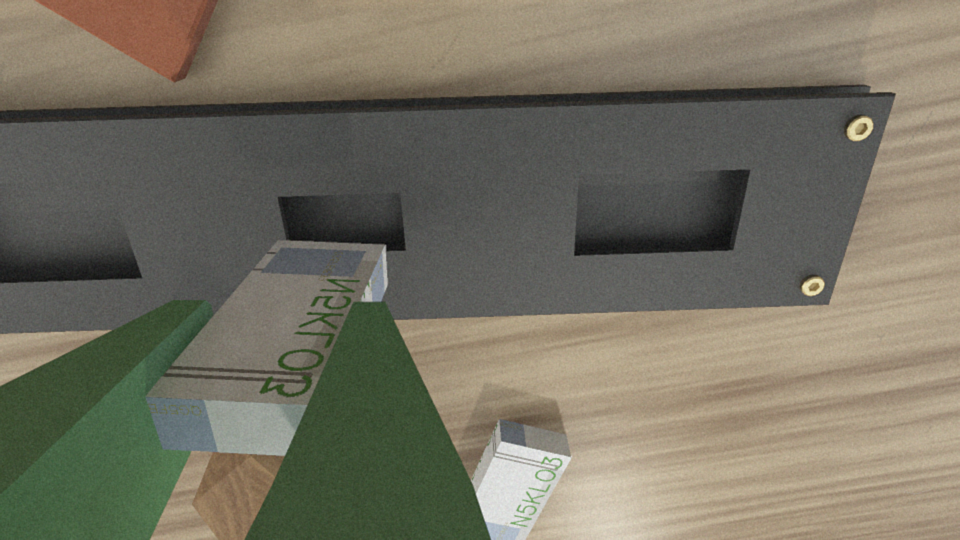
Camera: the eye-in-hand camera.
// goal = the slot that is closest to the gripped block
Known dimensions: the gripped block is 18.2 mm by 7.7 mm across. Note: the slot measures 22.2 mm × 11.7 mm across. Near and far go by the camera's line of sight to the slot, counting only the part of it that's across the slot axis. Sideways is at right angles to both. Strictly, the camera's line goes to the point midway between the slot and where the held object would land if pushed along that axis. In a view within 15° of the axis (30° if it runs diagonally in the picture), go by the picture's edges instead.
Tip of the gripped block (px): [333, 262]
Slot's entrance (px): [343, 224]
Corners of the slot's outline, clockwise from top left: [277, 196], [400, 192], [405, 250], [289, 254]
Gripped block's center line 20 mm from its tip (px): [294, 328]
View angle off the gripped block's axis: 32 degrees
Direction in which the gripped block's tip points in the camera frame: [0.04, -0.47, 0.88]
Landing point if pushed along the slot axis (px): [345, 236]
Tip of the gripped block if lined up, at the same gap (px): [331, 249]
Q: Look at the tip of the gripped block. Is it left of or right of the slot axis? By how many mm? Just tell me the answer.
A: Right, 1.2 mm
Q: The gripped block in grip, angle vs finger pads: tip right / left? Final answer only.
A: Right
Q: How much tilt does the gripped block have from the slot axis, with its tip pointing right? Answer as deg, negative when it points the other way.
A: 4
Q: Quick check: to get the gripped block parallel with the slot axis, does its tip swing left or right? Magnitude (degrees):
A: Left, 4 degrees
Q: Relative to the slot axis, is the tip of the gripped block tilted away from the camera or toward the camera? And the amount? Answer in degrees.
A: Toward, 2 degrees
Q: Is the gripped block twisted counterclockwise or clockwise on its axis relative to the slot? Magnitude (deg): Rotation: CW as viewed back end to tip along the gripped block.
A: Clockwise, 3 degrees
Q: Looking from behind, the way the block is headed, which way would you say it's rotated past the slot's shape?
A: Clockwise.
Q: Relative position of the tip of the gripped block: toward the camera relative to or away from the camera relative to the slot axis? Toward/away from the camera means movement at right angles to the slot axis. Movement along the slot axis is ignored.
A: Away
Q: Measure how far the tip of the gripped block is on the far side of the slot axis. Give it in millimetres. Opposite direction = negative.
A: 2.2
